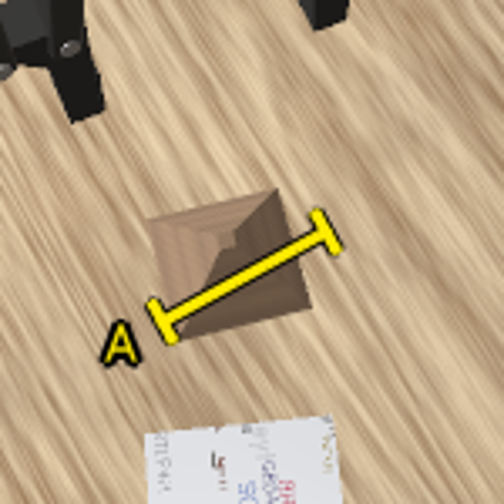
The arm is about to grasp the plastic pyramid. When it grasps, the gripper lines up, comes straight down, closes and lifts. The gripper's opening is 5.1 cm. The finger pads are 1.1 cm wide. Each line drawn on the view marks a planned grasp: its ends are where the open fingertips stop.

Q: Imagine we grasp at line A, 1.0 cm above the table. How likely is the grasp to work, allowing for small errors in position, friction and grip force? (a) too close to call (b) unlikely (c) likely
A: b
